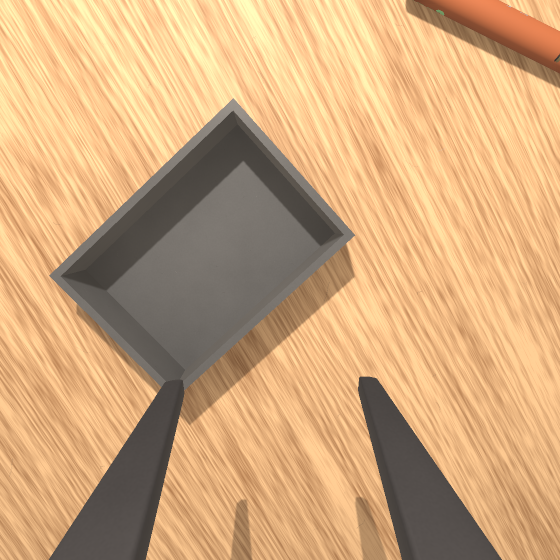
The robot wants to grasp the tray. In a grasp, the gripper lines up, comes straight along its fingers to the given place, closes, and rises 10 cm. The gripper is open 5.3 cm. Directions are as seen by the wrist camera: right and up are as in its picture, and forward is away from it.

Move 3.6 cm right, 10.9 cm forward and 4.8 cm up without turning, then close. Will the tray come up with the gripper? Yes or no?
Yes

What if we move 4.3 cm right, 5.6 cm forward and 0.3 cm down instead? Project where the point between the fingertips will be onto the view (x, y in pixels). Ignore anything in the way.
[373, 361]

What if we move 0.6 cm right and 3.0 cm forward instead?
[290, 365]

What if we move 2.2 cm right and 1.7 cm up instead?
[342, 327]

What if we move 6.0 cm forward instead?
[274, 352]

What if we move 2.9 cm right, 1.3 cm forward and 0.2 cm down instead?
[358, 381]

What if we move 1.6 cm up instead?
[271, 332]

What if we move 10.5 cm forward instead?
[275, 338]

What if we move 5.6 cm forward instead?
[274, 353]
